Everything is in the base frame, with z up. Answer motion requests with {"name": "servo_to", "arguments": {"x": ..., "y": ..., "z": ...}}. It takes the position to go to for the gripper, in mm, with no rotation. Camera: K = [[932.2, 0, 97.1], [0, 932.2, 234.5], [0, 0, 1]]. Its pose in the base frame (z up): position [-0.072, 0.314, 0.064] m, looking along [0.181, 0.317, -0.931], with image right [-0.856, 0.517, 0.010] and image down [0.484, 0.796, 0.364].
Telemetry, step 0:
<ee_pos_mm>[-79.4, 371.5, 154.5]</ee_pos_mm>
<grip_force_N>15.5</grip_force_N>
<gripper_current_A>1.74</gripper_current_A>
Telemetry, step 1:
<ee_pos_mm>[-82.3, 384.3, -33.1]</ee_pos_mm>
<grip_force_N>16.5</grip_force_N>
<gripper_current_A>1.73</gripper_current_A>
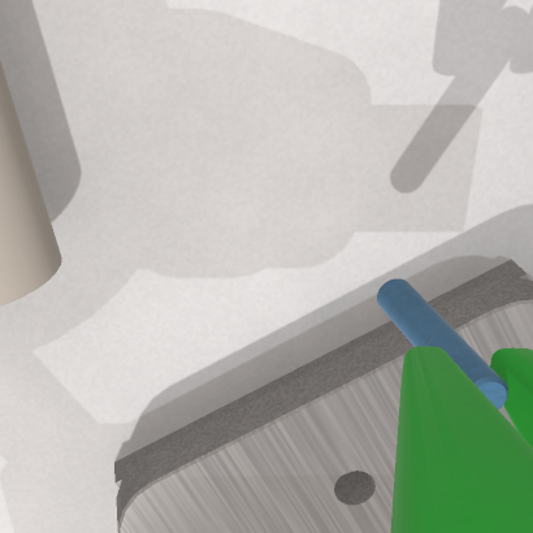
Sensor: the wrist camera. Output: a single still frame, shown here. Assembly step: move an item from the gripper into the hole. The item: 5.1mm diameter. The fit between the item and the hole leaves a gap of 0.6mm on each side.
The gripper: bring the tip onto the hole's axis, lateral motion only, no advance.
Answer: {"name": "servo_to", "arguments": {"x": -63.4, "y": 412.8, "z": -33.1}}
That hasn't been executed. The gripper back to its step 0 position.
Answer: {"name": "servo_to", "arguments": {"x": -79.4, "y": 371.5, "z": 154.5}}
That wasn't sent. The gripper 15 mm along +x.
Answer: {"name": "servo_to", "arguments": {"x": -67.3, "y": 384.3, "z": -33.1}}
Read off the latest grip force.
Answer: 16.5 N
